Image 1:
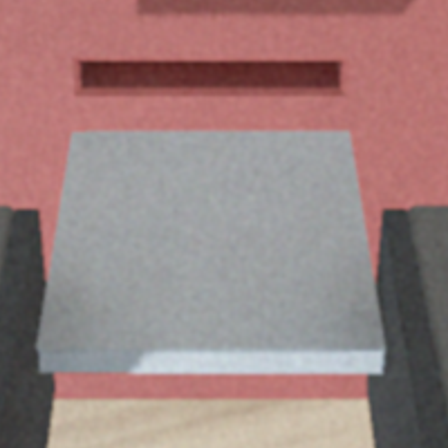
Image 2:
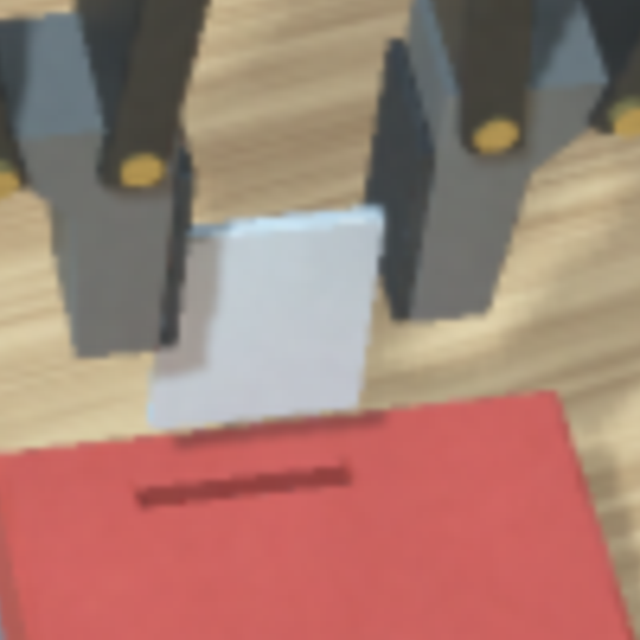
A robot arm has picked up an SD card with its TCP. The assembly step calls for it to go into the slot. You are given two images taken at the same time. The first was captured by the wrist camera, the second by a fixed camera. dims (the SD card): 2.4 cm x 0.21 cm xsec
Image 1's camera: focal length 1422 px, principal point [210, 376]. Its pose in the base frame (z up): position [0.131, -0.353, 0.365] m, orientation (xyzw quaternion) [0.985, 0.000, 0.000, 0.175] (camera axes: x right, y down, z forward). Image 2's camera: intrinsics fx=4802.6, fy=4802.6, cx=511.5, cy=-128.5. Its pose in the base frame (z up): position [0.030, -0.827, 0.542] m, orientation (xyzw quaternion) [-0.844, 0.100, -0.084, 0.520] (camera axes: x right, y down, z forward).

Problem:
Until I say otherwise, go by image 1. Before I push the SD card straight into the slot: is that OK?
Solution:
Yes. It's lined up and straight, so guide it straight in.
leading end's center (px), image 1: [210, 141]
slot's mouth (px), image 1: [210, 76]
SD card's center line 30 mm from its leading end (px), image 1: [210, 345]
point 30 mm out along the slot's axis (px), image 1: [210, 248]
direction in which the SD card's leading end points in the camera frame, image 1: [0.00, -0.61, 0.79]
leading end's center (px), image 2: [252, 412]
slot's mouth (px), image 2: [244, 483]
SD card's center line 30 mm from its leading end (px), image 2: [273, 235]
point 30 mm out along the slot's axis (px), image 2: [264, 311]
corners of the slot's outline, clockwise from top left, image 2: [136, 485], [346, 461], [351, 480], [141, 505]
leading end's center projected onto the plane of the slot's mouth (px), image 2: [244, 483]
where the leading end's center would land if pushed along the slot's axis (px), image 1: [210, 76]

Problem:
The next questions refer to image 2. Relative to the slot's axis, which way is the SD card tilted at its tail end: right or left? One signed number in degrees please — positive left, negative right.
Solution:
0

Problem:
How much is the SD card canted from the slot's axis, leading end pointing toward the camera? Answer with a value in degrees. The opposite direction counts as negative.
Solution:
0
